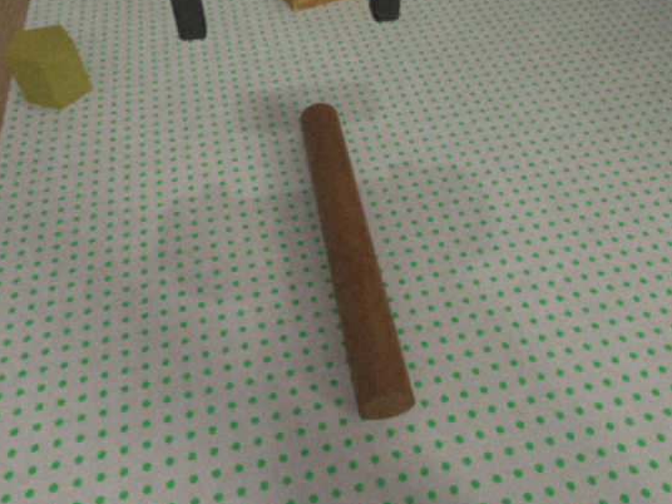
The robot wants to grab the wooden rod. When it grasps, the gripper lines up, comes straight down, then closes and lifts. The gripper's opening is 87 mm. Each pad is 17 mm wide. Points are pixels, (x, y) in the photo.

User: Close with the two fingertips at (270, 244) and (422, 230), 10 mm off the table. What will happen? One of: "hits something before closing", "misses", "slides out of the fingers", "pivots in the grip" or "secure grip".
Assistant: secure grip
